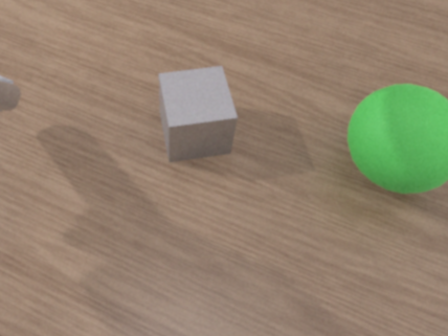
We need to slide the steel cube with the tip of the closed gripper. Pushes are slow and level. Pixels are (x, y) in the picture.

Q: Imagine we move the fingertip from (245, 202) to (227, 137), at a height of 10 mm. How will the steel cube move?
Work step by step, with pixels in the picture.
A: In the picture, it goes mostly up.
The center of mass is at (195, 114). Projected to the push's height, it's at (194, 123).
The push's line passes right of the center of mass.
Pushing up, right of the center of mass, turns it counterclockwise.
Answer: It slides, and turns counterclockwise by about 20° (seen from above).
